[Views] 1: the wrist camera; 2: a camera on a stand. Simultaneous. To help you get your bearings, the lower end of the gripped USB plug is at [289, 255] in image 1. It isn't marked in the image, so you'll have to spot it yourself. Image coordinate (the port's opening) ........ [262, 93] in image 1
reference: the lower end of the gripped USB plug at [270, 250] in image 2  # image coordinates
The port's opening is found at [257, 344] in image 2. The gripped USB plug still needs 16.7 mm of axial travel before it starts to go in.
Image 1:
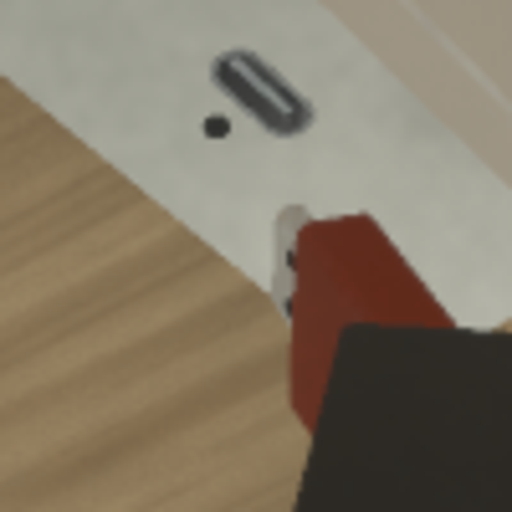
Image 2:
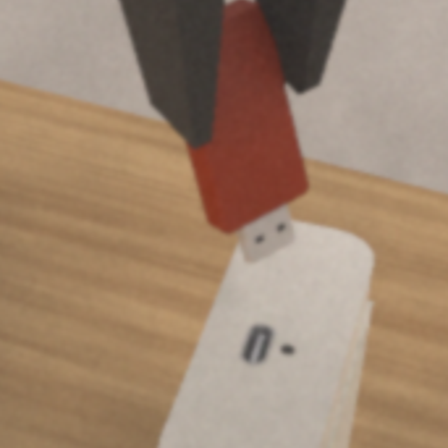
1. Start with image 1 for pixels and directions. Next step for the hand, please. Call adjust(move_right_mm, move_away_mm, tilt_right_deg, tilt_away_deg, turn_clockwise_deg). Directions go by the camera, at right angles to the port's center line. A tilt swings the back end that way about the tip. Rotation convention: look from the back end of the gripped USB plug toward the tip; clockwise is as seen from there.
adjust(-0.1, -0.2, -16, 10, -43)
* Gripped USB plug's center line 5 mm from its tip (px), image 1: [316, 292]
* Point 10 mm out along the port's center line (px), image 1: [277, 187]
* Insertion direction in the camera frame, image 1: [-0.15, -0.75, 0.65]
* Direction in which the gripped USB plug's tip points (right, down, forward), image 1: [-0.40, -0.56, 0.73]
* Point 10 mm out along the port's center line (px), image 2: [264, 289]
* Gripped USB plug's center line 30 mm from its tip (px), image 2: [221, 61]
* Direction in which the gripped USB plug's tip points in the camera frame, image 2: [0.28, 0.85, 0.45]
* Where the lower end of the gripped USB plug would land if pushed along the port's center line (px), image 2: [258, 343]
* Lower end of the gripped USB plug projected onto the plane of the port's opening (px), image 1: [264, 95]
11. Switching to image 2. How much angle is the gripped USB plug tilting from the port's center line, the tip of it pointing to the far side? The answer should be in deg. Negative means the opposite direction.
-3.0
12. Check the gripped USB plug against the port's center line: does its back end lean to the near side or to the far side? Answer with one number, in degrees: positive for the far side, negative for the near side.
3.0
